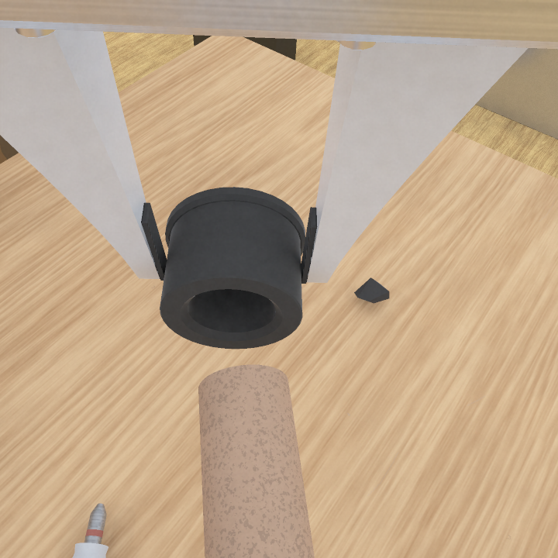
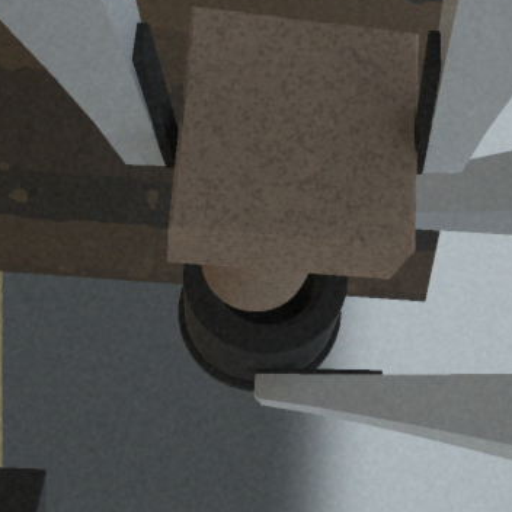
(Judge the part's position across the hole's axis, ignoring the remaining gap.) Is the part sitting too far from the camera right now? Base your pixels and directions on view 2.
No
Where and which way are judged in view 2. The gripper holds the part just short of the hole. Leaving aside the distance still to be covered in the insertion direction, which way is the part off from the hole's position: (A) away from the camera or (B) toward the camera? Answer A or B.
B
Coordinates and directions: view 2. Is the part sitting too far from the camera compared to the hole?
No
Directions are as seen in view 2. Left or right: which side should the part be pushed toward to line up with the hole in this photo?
right
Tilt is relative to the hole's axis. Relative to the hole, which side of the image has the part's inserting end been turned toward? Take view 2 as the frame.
Left
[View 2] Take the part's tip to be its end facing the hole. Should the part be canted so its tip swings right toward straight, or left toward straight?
Right
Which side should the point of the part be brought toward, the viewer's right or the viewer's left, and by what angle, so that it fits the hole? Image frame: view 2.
The viewer's right, 3°
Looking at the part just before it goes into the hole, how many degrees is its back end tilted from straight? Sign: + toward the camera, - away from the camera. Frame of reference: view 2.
+7°
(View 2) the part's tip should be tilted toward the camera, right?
yes
